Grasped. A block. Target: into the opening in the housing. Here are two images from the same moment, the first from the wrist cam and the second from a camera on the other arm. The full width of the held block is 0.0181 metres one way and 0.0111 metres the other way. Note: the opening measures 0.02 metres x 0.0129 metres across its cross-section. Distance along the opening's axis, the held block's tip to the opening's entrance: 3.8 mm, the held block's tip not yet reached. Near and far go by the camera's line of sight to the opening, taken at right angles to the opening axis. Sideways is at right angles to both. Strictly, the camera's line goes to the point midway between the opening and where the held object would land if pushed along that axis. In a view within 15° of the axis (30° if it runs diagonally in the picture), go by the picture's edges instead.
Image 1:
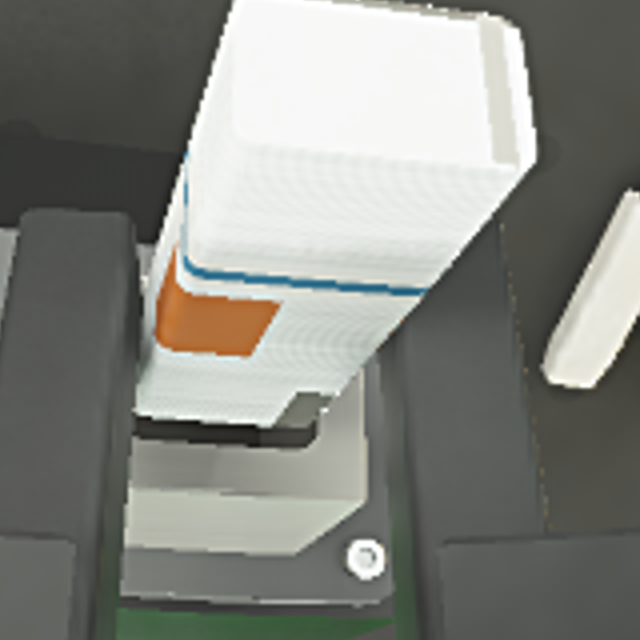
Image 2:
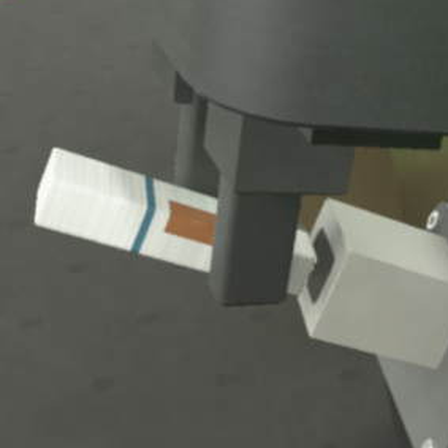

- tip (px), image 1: [224, 369]
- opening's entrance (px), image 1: [221, 383]
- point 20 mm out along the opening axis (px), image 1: [261, 313]
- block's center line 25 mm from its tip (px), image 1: [280, 269]
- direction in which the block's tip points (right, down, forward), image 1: [-0.22, 0.56, 0.80]
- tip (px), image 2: [302, 261]
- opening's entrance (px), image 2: [317, 264]
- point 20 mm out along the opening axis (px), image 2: [231, 239]
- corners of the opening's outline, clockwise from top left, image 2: [321, 223], [336, 260], [313, 307], [300, 268]
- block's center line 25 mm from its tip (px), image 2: [190, 228]
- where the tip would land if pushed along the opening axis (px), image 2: [317, 266]
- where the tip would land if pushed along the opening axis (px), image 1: [218, 381]
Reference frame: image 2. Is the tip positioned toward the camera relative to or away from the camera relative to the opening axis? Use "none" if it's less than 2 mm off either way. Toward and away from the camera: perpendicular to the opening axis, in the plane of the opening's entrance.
none
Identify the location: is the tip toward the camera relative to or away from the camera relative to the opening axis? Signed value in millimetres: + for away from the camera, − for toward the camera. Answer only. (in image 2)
-0.2
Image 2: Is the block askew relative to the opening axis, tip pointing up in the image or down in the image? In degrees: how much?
0 degrees
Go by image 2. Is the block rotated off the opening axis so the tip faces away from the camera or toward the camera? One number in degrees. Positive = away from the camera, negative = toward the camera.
0
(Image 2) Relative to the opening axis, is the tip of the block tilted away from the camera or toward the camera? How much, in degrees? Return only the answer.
0 degrees
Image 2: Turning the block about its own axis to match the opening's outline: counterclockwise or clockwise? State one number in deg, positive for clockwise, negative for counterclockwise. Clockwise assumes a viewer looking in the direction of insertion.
0
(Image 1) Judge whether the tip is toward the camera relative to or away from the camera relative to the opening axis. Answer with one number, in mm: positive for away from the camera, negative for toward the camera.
0.1
